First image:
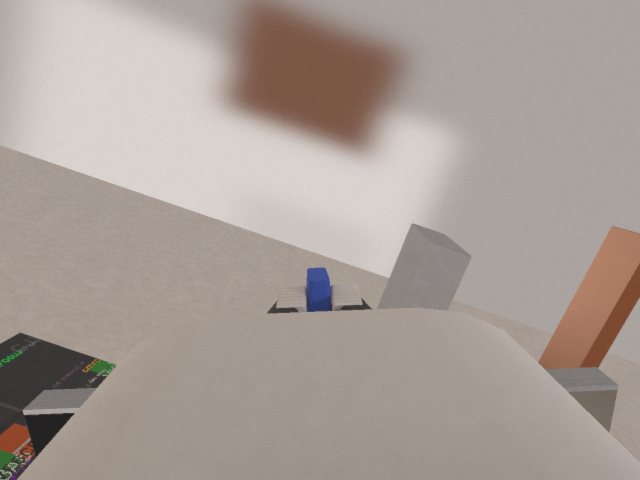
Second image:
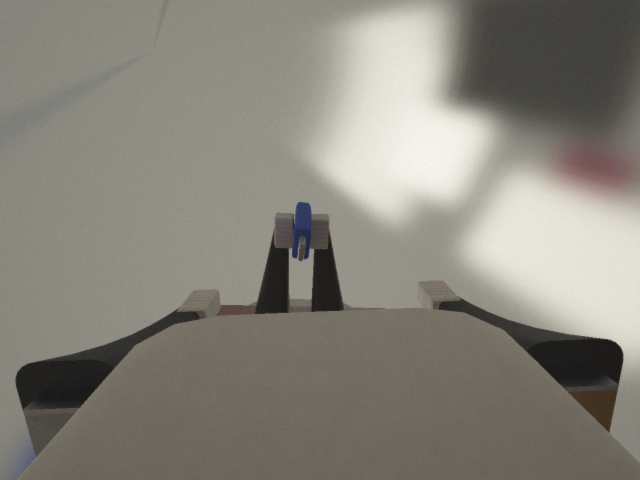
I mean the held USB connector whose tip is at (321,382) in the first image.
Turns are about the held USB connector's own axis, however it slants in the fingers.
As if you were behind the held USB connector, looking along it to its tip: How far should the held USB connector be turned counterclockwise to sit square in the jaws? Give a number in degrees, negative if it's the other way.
-5
